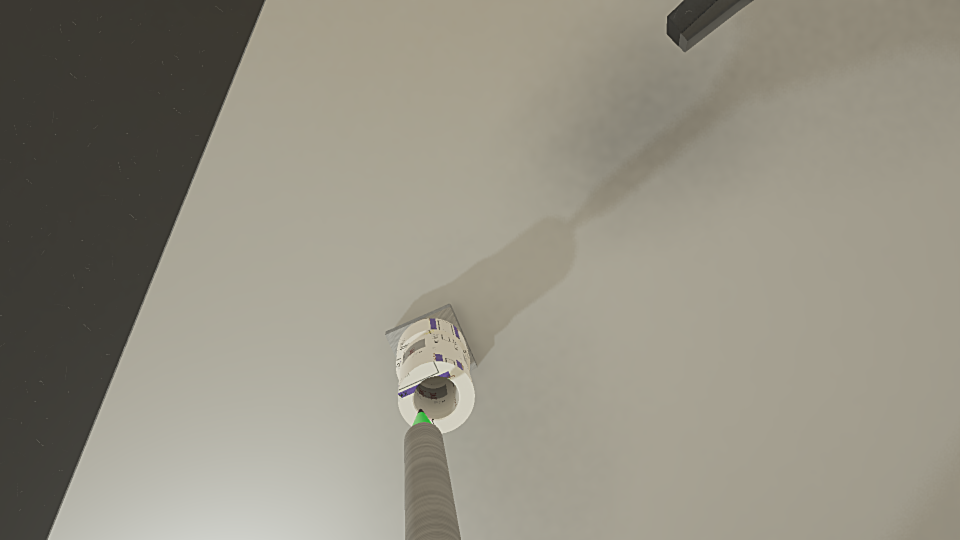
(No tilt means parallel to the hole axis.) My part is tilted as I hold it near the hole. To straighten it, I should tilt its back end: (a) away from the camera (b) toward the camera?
a
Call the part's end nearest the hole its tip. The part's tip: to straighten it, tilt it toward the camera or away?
Toward, by 3.9°.
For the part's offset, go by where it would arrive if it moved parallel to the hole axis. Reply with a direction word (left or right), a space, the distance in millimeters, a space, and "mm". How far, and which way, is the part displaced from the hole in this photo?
left 6.7 mm
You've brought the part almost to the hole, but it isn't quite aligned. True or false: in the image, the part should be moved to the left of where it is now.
False
